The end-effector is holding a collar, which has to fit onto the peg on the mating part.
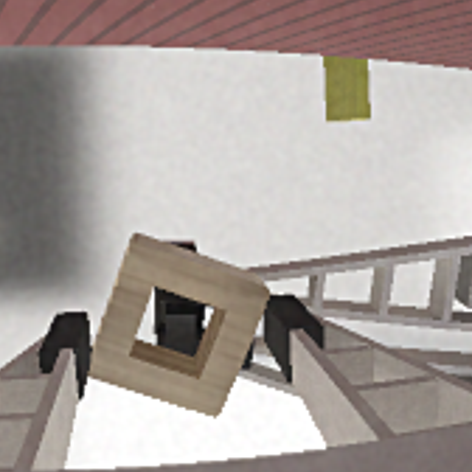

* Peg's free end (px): (180, 328)
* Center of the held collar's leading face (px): (174, 315)
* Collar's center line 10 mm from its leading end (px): (176, 325)
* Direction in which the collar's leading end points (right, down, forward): [0.07, -0.15, 0.99]
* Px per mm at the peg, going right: 3.3
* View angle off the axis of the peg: 16°
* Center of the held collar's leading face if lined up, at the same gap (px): (180, 333)
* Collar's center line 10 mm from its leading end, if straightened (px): (174, 324)
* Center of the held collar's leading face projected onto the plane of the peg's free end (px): (174, 311)

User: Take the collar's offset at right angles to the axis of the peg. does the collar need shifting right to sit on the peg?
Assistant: yes

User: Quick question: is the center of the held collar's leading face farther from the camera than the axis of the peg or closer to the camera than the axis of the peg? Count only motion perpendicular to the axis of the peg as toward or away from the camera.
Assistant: Closer

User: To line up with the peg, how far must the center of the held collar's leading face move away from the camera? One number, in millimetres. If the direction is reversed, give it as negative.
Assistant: 6

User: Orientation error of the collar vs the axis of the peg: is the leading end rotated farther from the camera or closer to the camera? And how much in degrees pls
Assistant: 1° closer

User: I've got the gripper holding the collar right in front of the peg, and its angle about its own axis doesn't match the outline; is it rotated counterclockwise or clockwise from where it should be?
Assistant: It's rotated 19° clockwise from where it should be.

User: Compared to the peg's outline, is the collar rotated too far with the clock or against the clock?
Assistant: with

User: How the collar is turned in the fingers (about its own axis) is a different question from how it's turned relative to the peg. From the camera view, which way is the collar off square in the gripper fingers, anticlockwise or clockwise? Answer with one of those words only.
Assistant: clockwise
